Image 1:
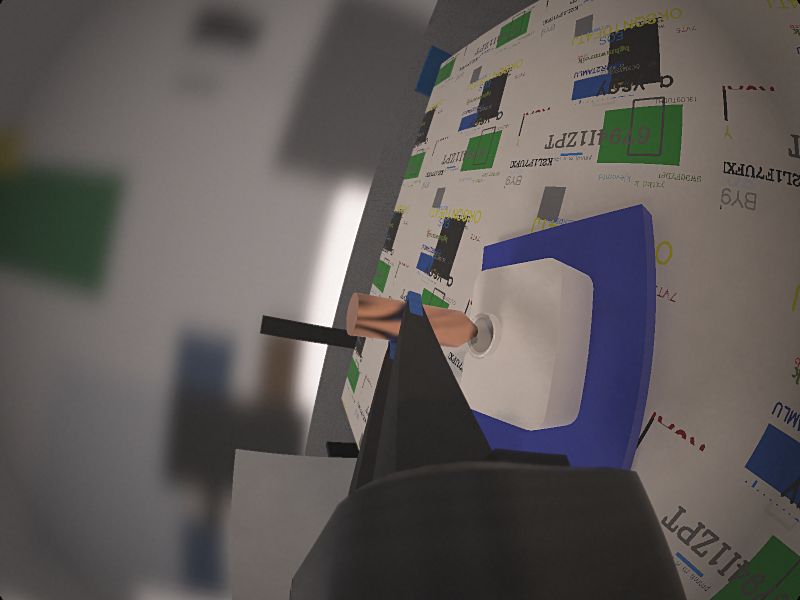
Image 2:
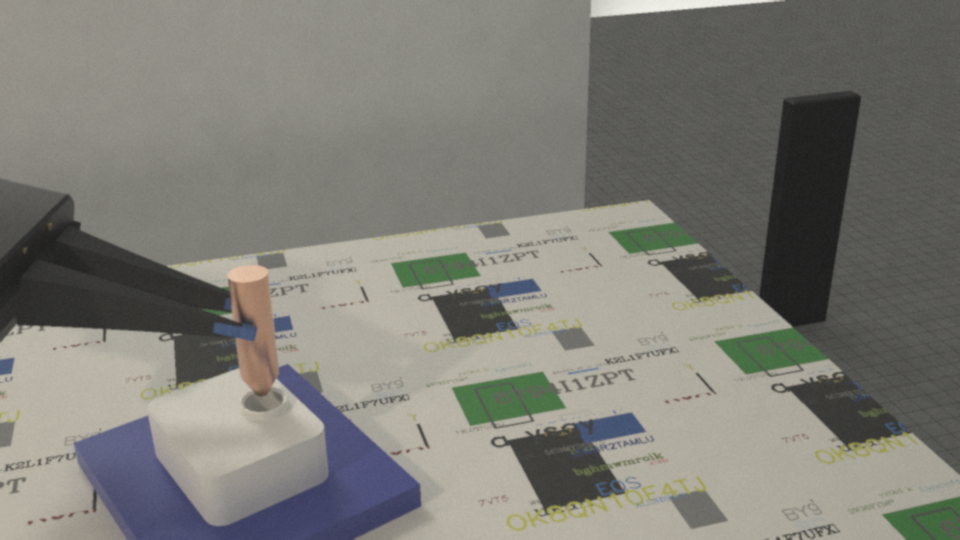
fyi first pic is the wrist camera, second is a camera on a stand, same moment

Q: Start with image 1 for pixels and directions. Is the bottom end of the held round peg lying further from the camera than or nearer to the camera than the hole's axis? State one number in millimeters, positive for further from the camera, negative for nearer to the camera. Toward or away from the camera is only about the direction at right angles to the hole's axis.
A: -1

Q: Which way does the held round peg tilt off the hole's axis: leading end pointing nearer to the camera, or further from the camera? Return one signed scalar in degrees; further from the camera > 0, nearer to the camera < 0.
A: -1.2
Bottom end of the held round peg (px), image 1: (474,331)
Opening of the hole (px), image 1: (479,334)
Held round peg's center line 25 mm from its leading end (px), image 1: (440,326)
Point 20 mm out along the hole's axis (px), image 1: (454,329)
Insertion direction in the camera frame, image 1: [0.90, 0.19, 0.40]
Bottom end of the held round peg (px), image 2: (262,393)
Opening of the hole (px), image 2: (263,399)
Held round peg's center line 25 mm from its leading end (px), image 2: (257,356)
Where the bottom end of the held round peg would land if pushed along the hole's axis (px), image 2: (263,400)
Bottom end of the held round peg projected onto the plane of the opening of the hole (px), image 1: (480,332)

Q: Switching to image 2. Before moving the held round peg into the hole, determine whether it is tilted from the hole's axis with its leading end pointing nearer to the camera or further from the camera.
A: Nearer

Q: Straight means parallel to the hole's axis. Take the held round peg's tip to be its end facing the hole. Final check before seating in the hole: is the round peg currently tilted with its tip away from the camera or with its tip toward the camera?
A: It is tilted with its tip 1.9° toward the camera.

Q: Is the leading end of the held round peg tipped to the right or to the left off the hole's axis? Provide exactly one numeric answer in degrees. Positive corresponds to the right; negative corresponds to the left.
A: -0.7
